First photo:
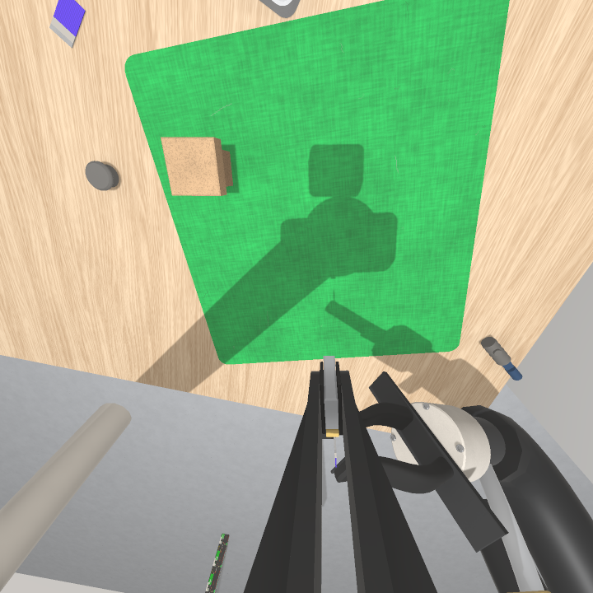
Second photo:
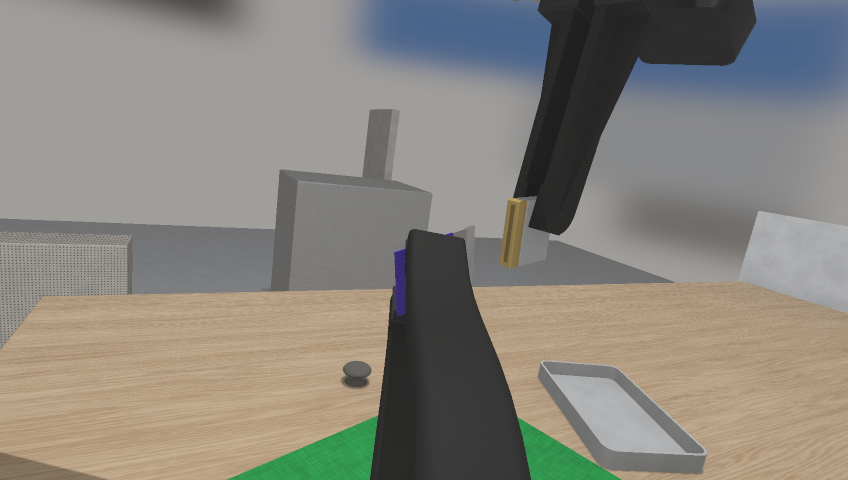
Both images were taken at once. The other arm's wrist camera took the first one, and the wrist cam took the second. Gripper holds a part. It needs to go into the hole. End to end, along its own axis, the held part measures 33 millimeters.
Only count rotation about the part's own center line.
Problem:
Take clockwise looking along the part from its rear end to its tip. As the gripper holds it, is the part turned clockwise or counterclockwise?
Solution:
Counterclockwise
